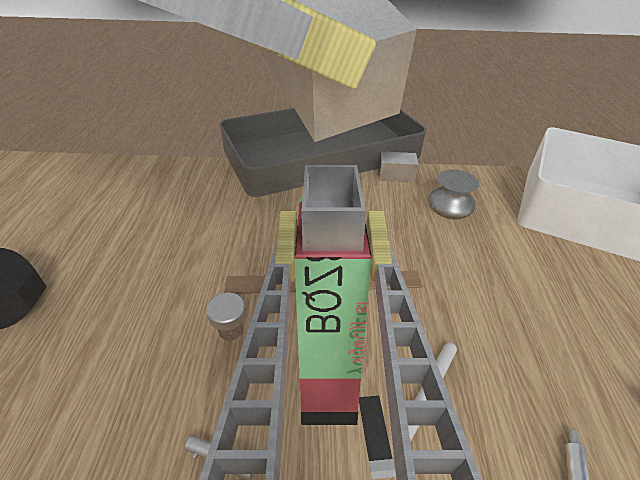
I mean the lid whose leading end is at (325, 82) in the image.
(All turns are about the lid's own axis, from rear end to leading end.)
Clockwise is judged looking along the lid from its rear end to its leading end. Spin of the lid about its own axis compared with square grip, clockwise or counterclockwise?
Counterclockwise
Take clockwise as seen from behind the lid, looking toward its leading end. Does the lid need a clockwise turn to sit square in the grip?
Yes
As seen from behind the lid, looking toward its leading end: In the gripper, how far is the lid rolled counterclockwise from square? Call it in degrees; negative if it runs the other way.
23.9
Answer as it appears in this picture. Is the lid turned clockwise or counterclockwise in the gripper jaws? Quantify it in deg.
23.9° counterclockwise
